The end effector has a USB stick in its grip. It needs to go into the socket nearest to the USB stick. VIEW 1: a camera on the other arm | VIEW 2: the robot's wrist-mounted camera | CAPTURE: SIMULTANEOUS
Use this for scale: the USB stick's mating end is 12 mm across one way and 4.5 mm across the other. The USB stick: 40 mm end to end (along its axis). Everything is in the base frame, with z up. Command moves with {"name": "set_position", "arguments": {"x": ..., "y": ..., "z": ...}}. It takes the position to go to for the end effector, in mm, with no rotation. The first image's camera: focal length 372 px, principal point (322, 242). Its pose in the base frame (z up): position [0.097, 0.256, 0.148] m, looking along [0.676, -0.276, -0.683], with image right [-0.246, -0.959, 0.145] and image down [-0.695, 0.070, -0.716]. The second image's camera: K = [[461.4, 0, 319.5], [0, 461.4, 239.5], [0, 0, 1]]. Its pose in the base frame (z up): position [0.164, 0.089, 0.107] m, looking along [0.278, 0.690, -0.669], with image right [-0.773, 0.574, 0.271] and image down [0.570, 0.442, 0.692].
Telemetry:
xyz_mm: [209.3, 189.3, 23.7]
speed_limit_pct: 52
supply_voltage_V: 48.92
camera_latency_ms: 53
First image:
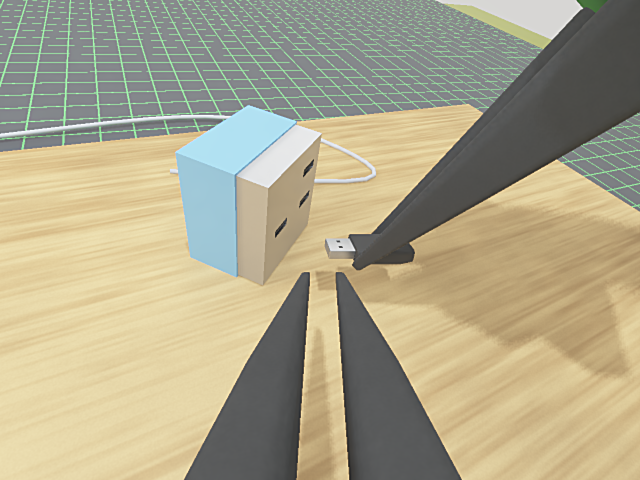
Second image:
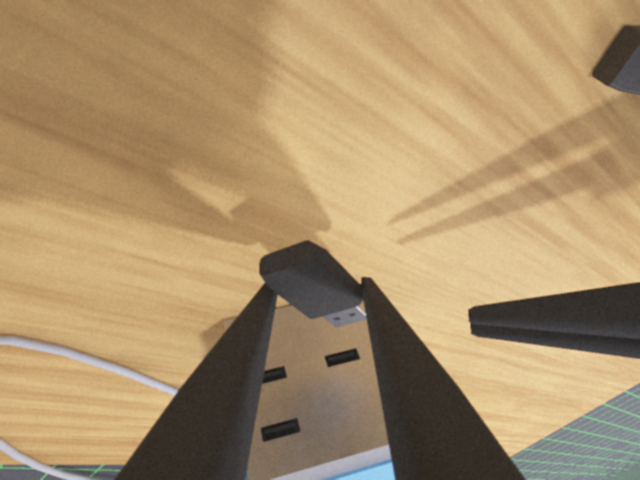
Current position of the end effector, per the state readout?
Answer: [209.3, 189.3, 23.7]
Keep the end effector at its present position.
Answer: {"name": "set_position", "arguments": {"x": 209.3, "y": 189.3, "z": 23.7}}
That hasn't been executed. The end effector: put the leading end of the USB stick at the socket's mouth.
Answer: {"name": "set_position", "arguments": {"x": 225.9, "y": 207.9, "z": 23.3}}
